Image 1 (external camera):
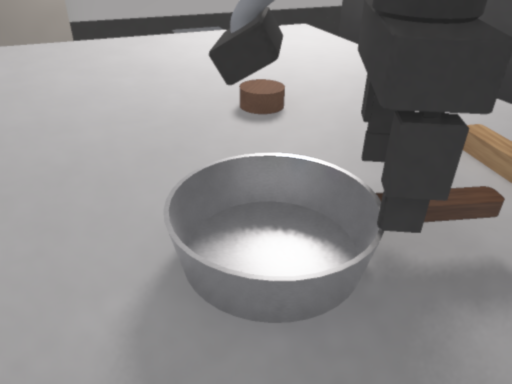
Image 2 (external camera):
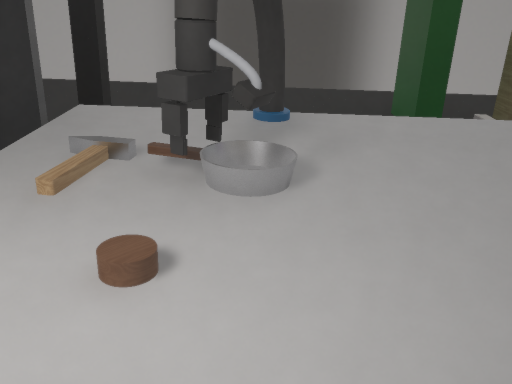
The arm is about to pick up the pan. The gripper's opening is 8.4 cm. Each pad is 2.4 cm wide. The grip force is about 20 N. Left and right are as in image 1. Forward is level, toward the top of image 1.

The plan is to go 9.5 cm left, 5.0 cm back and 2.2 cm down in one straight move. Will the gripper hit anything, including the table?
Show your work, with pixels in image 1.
Path of the gripper's tip: (387, 189) to (255, 257)
Height above the table: 4.7 cm to 2.5 cm
After 1.2 cm, a finger hits the pan at (381, 237).
Answer: Yes.
